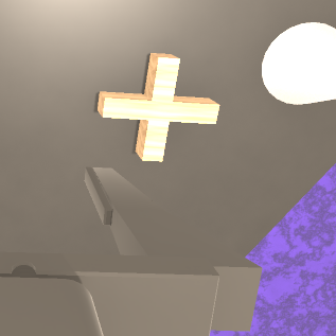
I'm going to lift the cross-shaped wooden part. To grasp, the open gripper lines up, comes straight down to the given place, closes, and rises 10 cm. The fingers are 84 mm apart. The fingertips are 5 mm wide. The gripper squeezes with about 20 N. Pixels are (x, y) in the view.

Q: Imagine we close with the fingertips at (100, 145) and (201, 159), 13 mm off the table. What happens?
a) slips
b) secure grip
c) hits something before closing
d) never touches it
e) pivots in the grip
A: b
